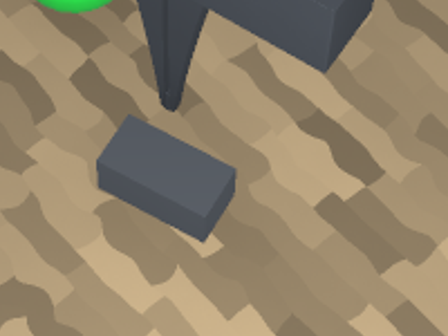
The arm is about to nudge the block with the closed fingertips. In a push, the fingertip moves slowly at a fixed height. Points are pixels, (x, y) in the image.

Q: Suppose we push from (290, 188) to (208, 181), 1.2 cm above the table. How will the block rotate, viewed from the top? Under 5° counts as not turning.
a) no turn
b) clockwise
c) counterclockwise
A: a

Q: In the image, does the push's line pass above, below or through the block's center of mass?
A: Through it

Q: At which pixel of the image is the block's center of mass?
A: (166, 178)

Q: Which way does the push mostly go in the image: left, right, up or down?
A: left
